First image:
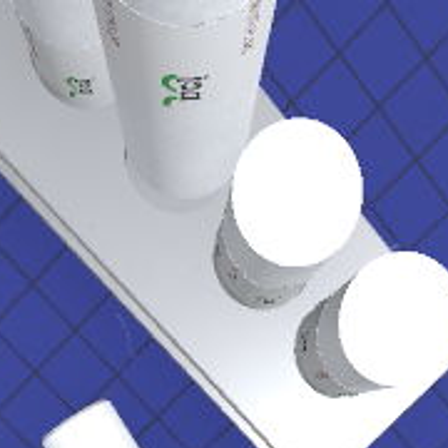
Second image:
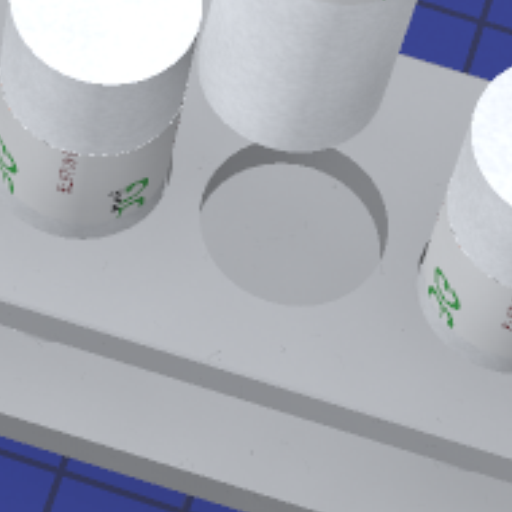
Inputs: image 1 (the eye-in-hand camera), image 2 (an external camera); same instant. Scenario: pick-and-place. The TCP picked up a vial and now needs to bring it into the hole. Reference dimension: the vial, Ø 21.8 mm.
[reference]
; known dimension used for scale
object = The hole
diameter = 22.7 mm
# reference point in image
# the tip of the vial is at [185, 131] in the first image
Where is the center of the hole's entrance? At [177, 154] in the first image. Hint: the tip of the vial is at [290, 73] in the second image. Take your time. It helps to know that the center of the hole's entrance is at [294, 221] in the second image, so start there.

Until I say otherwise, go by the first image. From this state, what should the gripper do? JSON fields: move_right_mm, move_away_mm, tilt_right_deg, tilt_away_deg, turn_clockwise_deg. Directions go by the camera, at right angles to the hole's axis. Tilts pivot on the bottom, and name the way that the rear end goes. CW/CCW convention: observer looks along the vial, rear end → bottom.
{"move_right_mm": -1.2, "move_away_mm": 6.2, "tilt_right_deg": 2, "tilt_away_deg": 0, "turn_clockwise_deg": 0}
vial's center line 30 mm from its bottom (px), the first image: [184, 22]
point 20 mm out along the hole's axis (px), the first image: [180, 107]
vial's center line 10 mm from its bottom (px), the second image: [304, 29]
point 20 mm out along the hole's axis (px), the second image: [316, 141]
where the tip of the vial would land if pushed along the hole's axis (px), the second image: [262, 181]
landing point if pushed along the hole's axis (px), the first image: [181, 188]
